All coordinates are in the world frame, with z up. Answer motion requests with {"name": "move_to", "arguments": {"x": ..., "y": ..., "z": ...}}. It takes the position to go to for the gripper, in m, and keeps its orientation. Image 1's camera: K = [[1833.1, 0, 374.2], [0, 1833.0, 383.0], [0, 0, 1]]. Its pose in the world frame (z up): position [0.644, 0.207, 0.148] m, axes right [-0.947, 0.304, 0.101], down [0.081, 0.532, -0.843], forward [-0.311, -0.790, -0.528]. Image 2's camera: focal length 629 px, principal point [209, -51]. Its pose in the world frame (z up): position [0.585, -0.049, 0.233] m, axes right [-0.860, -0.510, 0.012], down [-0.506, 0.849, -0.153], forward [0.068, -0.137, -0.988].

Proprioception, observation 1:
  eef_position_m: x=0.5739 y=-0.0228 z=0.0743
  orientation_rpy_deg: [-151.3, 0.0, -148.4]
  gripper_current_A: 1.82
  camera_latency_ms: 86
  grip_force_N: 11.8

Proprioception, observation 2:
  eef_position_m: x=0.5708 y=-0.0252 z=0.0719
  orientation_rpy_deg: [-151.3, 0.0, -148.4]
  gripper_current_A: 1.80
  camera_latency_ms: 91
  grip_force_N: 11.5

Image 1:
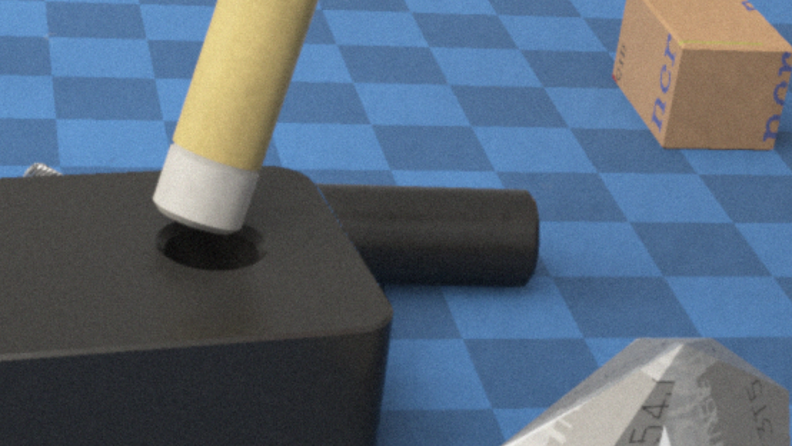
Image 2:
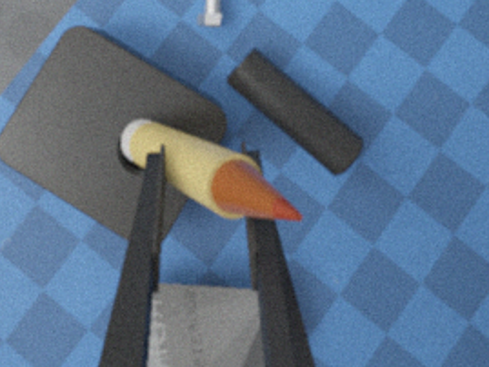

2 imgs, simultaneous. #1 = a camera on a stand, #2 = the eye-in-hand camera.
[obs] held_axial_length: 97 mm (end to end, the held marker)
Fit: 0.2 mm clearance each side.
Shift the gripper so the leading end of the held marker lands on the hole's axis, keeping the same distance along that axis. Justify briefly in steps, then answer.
Now at x=0.5708 y=-0.0252 z=0.0719
Move by x=-0.0019 y=0.0027 z=0.0000
x: 0.5708 - 0.0019 = 0.5689
y: -0.0252 + 0.0027 = -0.0225
z: 0.0719 + 0.0000 = 0.0719
Answer: {"name": "move_to", "arguments": {"x": 0.5689, "y": -0.0225, "z": 0.0719}}
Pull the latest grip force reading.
11.5 N
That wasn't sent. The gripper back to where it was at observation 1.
{"name": "move_to", "arguments": {"x": 0.5739, "y": -0.0228, "z": 0.0743}}
